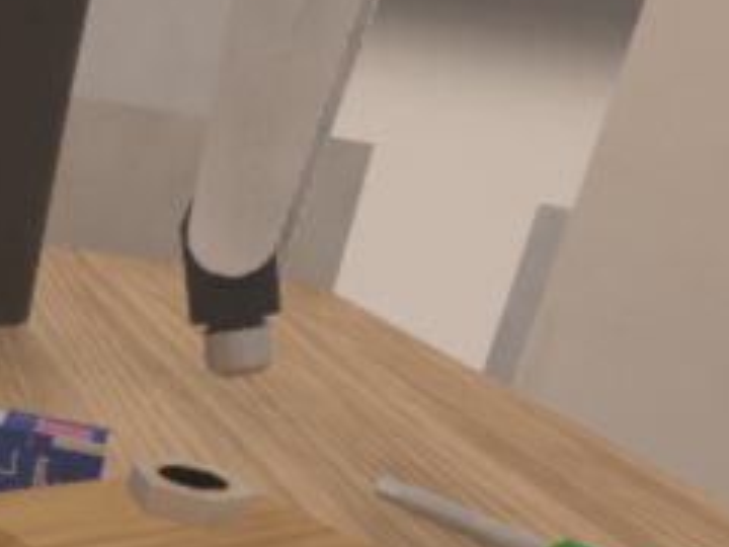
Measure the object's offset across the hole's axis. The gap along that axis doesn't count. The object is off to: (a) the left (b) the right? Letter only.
b
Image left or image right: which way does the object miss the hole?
Image right
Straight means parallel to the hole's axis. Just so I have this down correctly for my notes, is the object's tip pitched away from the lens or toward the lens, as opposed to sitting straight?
Toward
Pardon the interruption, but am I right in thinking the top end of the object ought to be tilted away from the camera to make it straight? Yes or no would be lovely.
No
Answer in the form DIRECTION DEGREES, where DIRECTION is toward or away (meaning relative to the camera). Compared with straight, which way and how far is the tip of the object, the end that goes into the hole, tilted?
toward 5
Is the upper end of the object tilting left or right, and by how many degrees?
Left, 19 degrees
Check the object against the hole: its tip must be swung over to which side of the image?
Left
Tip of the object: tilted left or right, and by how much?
Right by 19°
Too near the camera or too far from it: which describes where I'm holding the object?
Too far from it.
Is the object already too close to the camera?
No
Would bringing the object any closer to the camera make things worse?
No
